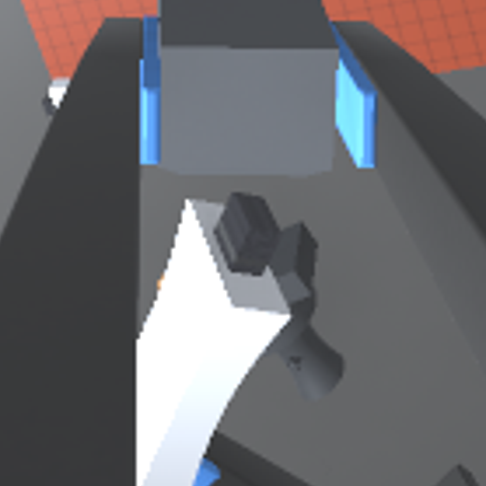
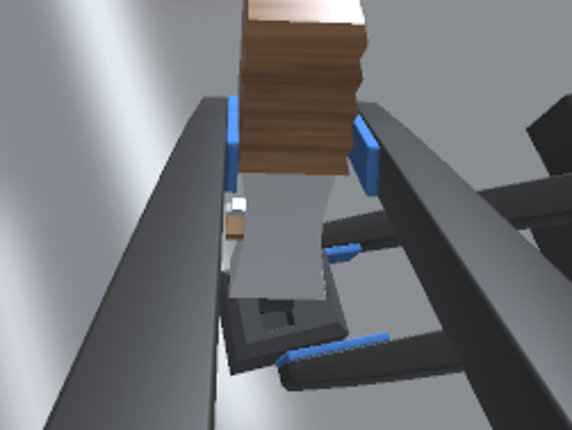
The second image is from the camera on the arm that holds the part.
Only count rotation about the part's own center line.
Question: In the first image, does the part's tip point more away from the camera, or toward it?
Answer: toward
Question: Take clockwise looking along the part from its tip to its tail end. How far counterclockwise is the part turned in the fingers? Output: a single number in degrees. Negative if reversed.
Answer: 0.0
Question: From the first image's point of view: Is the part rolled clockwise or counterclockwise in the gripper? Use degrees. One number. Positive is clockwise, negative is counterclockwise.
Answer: 0.0
